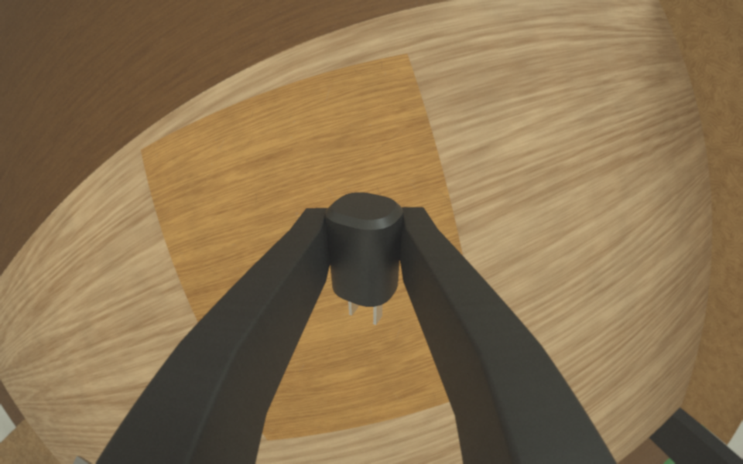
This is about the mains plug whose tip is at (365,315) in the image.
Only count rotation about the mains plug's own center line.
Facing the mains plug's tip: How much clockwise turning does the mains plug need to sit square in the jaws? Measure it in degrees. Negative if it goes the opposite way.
27

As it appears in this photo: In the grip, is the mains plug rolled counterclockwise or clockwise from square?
Clockwise

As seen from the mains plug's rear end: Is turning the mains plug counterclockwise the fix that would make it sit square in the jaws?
Yes

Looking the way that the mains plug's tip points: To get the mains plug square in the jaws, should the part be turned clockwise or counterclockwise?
Counterclockwise
